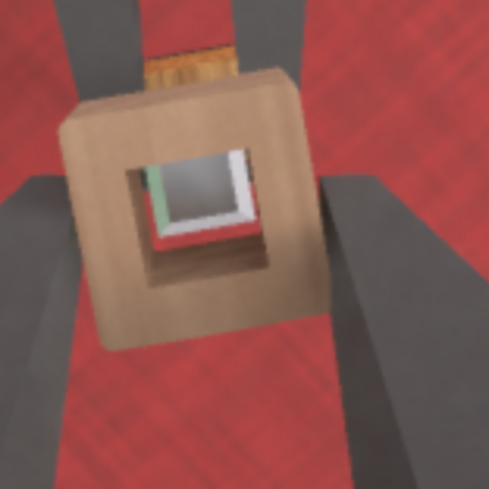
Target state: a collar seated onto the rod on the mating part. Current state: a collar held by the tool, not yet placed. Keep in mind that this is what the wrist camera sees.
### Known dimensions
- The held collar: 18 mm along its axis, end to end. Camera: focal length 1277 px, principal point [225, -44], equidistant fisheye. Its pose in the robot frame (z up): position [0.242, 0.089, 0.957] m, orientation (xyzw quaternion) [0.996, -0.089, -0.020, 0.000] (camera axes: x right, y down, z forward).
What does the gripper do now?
It's lined up and straight, so push it straight on.
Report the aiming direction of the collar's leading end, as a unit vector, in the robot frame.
[-0.06, 0.00, -1.00]
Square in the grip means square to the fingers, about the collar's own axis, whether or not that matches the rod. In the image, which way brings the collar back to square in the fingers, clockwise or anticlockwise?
clockwise
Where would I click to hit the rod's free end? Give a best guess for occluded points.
[198, 183]
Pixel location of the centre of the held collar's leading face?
[198, 189]
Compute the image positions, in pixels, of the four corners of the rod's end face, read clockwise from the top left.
[157, 155], [226, 143], [238, 211], [169, 223]
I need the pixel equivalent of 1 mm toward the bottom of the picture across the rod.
8.2
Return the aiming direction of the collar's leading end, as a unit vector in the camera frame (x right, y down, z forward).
[-0.02, 0.01, 1.00]
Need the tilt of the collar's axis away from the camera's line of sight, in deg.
10
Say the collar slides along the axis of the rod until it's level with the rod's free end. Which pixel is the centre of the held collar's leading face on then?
[198, 184]
